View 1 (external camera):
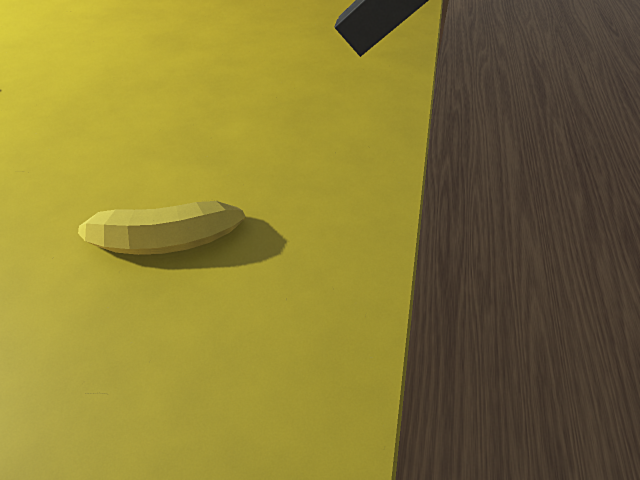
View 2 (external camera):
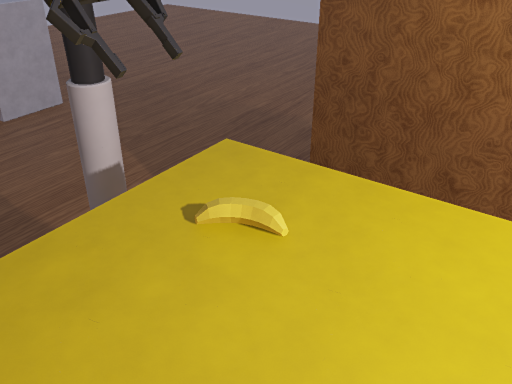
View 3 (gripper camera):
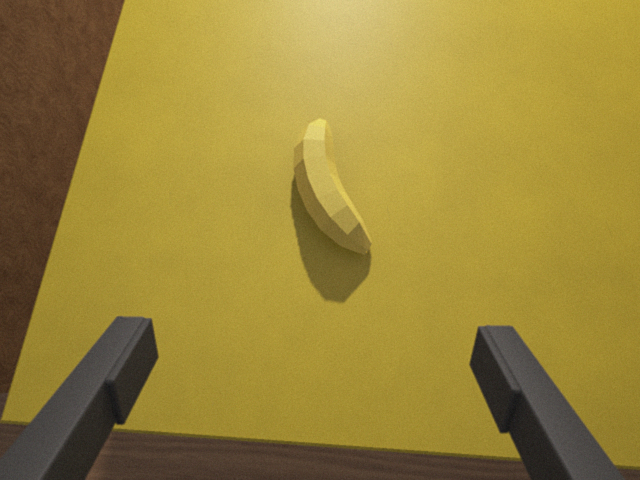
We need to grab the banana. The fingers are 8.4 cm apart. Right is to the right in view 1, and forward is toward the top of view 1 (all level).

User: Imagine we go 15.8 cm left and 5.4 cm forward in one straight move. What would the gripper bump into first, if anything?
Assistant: Nothing
